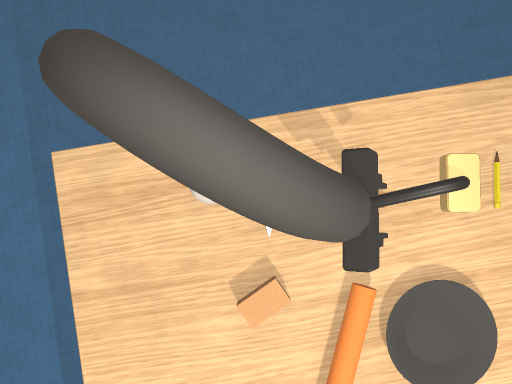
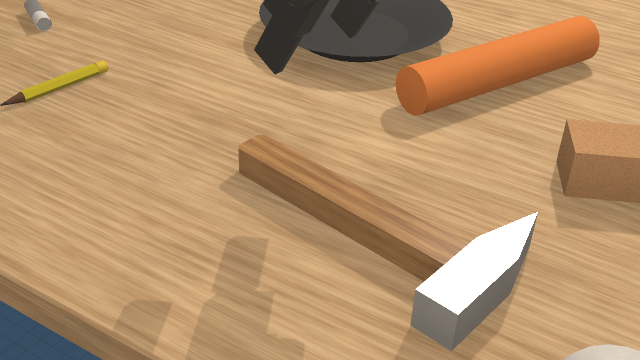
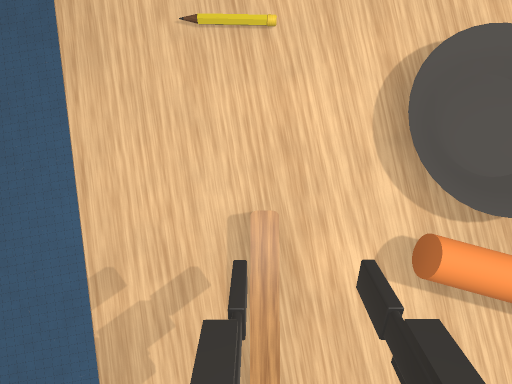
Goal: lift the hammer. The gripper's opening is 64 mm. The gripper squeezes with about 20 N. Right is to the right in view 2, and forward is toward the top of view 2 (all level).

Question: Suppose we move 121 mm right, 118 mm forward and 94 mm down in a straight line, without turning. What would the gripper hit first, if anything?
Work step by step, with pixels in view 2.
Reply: Path of the gripper's tip: (307, 42) to (450, 87)
Height above the table: 105 mm to 10 mm
After 124 mm, a finger hits the plastic rod at (445, 66).
Answer: The plastic rod
